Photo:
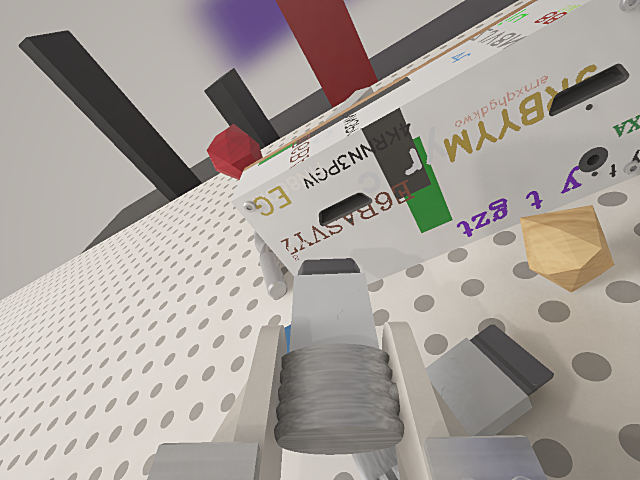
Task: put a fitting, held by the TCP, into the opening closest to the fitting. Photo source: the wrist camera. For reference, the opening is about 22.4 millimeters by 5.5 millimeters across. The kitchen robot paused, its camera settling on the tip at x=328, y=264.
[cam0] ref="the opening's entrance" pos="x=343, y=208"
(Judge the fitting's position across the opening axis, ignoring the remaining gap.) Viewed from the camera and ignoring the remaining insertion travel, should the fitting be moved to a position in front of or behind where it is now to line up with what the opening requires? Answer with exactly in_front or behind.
in_front

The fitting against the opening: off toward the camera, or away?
away

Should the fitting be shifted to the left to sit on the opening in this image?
No

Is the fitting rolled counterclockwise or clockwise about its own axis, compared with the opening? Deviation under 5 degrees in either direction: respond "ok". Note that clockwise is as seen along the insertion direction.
clockwise

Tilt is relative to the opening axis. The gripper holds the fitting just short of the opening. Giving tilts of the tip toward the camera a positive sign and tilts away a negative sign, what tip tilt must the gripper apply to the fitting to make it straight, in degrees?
+1.9°

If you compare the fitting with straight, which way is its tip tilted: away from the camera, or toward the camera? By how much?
Away from the camera, 1.9 degrees

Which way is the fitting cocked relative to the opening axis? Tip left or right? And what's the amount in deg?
0.7 degrees left

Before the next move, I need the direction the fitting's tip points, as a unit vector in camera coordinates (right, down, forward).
[-0.02, -0.57, 0.82]

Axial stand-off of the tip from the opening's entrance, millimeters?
27 mm

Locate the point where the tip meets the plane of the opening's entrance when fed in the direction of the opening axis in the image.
x=326, y=221
